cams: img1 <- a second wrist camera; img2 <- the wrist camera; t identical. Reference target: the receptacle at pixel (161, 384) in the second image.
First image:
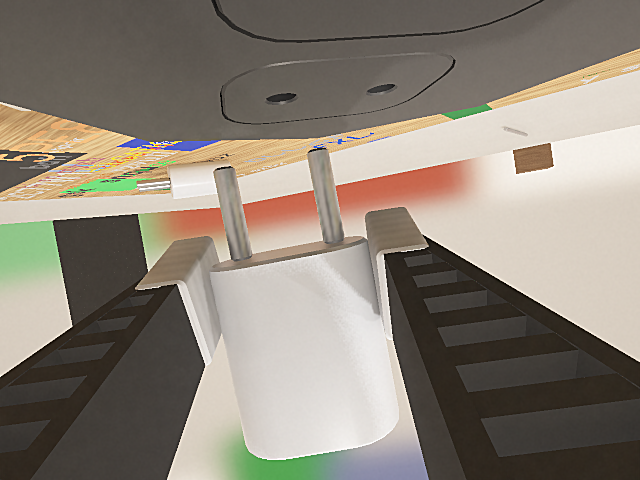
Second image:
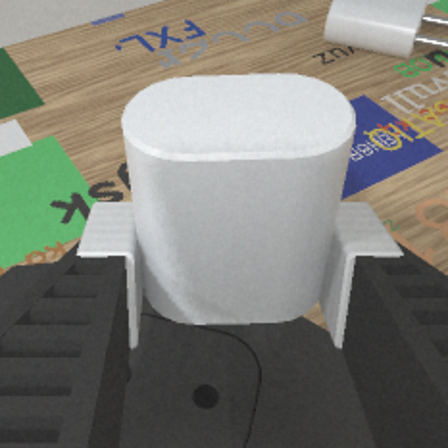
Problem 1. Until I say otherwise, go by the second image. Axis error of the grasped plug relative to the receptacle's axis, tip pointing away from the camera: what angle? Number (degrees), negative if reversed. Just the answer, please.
-1.5
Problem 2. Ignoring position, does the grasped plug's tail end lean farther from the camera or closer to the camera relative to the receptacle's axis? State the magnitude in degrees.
1.5° farther
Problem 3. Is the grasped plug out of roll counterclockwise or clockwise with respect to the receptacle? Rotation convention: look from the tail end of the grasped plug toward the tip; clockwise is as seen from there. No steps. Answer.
counterclockwise
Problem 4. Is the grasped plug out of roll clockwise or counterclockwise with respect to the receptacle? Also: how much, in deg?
15.6° counterclockwise
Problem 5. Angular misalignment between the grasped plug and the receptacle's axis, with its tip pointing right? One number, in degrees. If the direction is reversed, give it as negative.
1.4
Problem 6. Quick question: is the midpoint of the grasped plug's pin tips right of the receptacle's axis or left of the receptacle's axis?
right
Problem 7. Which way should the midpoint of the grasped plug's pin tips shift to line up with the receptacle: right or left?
left
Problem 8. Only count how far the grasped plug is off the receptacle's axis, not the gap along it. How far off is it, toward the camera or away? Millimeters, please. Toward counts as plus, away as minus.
-5.8 mm
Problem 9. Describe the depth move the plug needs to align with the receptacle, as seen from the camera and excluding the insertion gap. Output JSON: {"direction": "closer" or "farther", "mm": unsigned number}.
{"direction": "closer", "mm": 5.8}
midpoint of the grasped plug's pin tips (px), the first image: (270,158)
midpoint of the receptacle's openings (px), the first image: (332,94)
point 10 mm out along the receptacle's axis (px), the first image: (341,149)
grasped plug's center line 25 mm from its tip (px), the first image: (294,281)
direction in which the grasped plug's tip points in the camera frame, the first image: [-0.19, -0.98, -0.06]
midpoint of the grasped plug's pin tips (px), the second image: (229,338)
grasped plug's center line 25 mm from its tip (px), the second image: (232,258)
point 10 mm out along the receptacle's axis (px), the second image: (159,359)
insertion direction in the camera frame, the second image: [0.01, 0.68, 0.73]
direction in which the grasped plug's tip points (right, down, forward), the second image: [0.04, 0.70, 0.71]
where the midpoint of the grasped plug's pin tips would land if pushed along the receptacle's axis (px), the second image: (228,360)
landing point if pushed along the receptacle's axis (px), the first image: (262,115)
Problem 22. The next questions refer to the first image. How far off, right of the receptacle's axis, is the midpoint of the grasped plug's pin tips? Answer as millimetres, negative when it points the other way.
-13.8
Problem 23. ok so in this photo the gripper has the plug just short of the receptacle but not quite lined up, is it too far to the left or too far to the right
too far to the left
